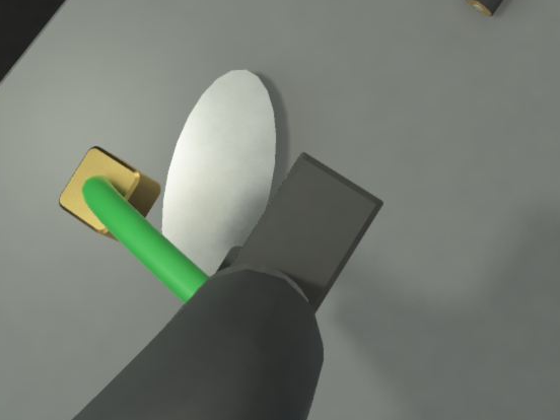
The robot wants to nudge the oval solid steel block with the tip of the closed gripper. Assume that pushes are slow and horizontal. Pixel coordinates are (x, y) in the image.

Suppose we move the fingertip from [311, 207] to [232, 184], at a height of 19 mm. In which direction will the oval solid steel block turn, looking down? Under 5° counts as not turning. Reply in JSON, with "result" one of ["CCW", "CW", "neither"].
{"result": "neither"}

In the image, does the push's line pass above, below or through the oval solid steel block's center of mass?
Through it

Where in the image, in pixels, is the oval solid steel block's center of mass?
[219, 183]

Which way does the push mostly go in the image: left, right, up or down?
left
